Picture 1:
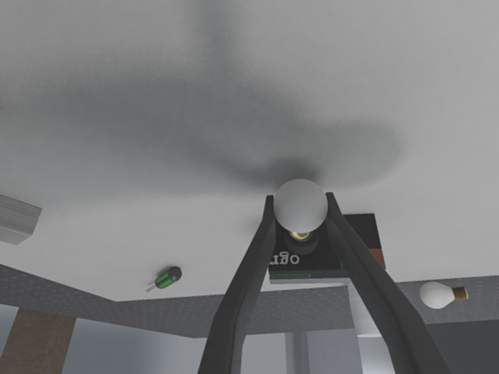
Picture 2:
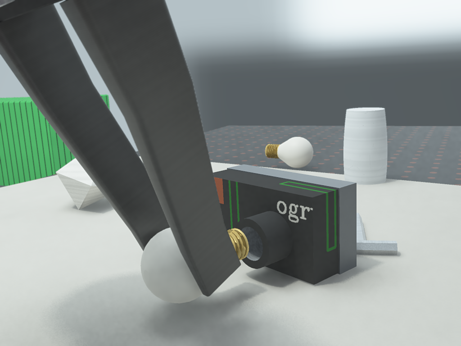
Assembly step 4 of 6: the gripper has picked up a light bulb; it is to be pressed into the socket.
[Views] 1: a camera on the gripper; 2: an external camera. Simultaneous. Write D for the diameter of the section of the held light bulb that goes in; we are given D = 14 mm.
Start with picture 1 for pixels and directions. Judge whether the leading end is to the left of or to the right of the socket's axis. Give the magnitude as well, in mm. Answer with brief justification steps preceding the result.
Leading end at (299, 229), socket at (301, 230)
Gap along the axis ≈ 8.4 mm
Pushed straight in, it lands at (299, 234)
Its miss has a component of 2.2 px left
Scale that way ≈ 1.55 px/mm
Offset = 2.2 / 1.55 = 1.4 mm
Answer: Left, 1.4 mm
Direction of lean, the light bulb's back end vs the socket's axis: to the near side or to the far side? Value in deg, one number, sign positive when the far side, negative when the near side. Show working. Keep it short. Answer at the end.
Leading end at (299, 229)
30 mm back along its center line: (300, 207)
If it were straight, that would be at (300, 206)
The difference has a component of 0.1 px to the near side
At about 1.61 px/mm, that's 0.1 / 1.61 = 0.1 mm
Its back end leans asin(0.1 / 30) = 0° that way
Answer: 0
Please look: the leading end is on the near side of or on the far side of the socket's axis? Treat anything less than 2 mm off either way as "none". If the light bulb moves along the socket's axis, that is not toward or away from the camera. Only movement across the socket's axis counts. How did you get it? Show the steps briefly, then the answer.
Picture 1: leading end at (299, 229), socket at (301, 230)
Picture 2: leading end at (238, 243), socket at (250, 243)
Let g be the gap along the axis, d the offset away from picture 1's camera, and s the offset to the right in picture 1
s ≈ -1.4 mm
In picture 1 it looks 0.6 mm out along the axis: 0.4 g + 0.92 d + 0.01 s = 0.6
In picture 2 it looks 4.7 mm out along the axis: 0.78 g + 0.33 d + 0.53 s = 4.7
Solving: g = 8.2 mm, d = -2.9 mm
Answer: Near side
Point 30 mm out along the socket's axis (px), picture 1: (302, 209)
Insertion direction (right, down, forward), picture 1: [0.12, 0.52, 0.85]
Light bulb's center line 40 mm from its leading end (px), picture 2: (160, 270)
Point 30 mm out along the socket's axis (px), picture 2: (197, 263)
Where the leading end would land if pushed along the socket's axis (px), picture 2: (253, 238)
